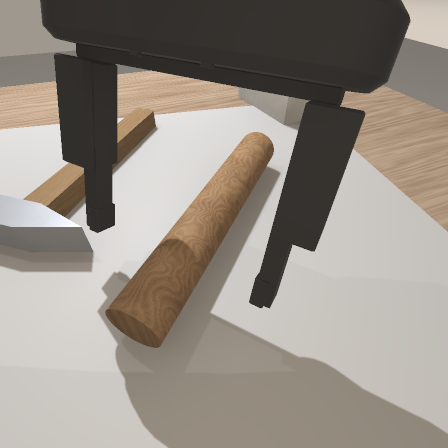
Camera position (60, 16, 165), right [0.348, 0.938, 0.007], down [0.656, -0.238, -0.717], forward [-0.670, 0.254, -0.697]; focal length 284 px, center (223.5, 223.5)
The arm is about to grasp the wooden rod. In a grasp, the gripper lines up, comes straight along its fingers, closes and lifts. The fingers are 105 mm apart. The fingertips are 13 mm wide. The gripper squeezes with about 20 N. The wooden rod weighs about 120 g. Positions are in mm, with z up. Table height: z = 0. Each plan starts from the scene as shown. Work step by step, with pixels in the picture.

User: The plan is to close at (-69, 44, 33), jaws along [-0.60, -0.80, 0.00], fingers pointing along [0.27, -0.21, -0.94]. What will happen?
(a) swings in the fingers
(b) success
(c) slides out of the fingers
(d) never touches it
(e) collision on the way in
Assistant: Open fingertips: (123, 213) and (273, 247)
Their height above the table: 33 mm
Way in: clear.
The fingers overlap it by 4 mm from their tips.
They meet a corner or a slope.
That's too steep for friction to hold.
Answer: c

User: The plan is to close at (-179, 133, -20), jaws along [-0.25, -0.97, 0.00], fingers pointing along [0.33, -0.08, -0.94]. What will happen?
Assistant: Open fingertips: (199, 180) and (292, 174)
Their height above the table: -20 mm
Way in: a finger hits the table at (192, 158).
Answer: A finger hits the table on the way in.
